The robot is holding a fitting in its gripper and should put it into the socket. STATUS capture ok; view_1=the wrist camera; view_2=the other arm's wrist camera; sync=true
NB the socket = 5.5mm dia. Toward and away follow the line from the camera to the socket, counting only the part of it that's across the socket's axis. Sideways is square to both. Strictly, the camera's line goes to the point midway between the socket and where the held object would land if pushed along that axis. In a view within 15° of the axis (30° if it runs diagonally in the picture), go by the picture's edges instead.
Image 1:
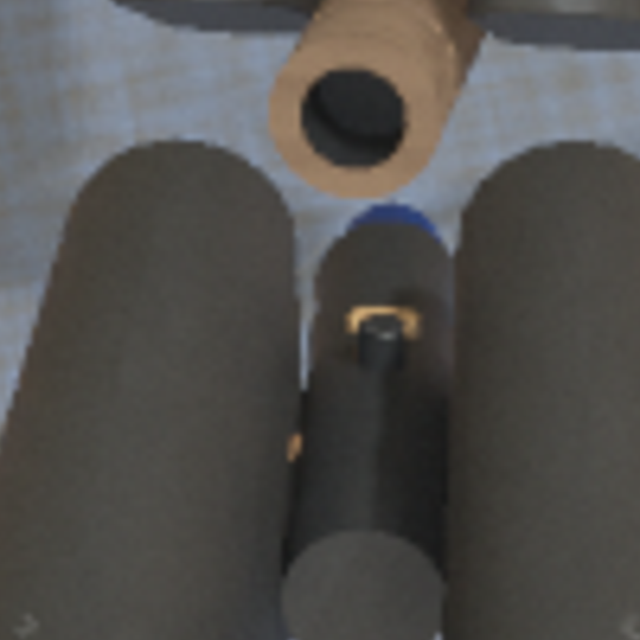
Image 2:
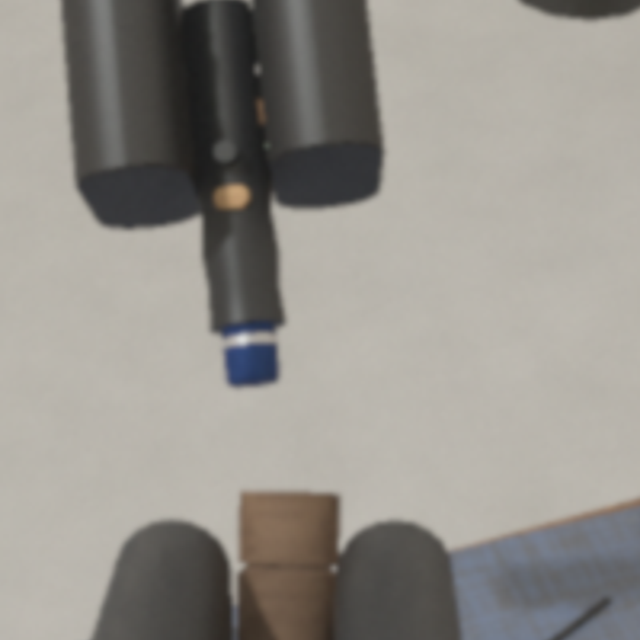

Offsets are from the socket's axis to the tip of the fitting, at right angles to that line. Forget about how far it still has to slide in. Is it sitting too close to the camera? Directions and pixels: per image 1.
No
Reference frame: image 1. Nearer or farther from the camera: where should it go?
nearer
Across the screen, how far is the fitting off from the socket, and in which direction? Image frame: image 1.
4 mm to the right
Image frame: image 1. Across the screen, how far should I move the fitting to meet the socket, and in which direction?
4 mm to the left
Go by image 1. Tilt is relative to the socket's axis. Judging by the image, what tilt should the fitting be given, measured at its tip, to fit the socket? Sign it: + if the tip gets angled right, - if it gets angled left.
7.4°
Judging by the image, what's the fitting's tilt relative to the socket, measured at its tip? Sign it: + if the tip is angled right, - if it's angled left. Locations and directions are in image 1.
-7.4°
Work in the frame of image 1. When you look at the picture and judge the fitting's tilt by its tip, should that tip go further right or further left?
The tip should go further right.
